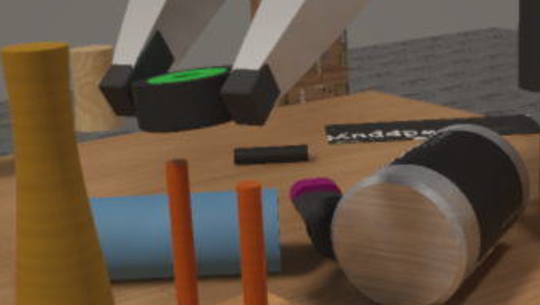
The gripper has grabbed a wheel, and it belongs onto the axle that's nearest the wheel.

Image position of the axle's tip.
(176, 161)
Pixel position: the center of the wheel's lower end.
(194, 121)
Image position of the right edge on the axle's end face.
(187, 160)
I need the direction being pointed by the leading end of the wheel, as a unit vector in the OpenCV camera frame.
[0.14, 0.97, 0.20]
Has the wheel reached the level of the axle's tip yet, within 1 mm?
No
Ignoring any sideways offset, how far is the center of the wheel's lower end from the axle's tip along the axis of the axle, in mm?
12.4 mm
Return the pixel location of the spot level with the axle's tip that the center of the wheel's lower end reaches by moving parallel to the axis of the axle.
(197, 163)
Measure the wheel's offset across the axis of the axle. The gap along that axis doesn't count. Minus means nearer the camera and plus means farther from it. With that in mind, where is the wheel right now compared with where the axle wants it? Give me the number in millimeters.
-4.1 mm
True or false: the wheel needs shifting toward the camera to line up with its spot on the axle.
False
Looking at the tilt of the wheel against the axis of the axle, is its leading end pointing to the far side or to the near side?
Near side
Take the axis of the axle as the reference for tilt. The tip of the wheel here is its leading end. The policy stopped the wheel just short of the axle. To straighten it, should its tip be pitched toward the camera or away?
Its tip should be pitched away from the camera.
